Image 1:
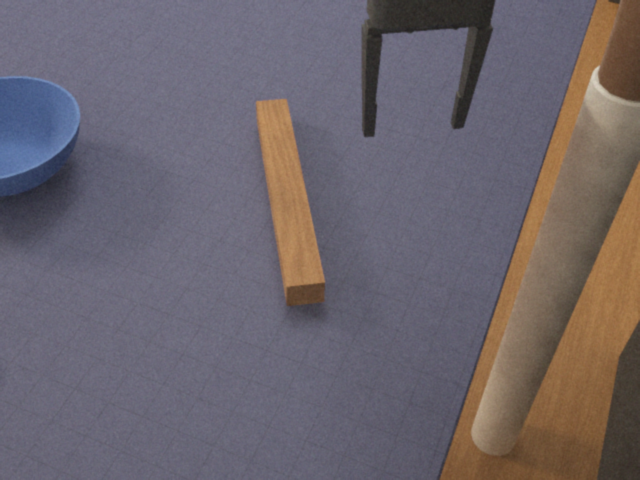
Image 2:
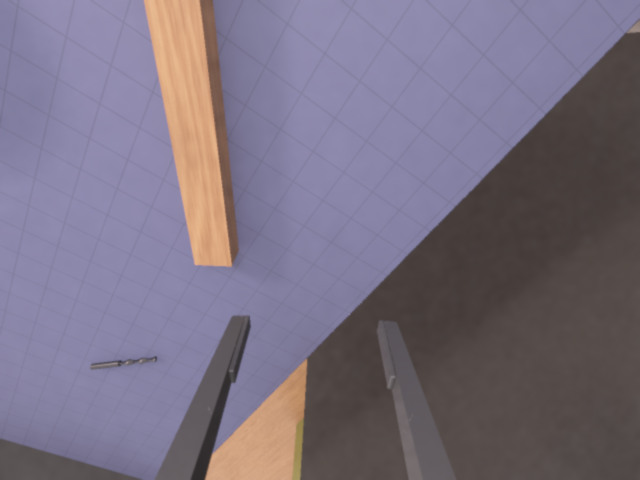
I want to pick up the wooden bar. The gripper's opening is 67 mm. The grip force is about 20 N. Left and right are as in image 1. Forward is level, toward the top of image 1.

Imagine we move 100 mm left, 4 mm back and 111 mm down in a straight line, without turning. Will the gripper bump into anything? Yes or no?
No
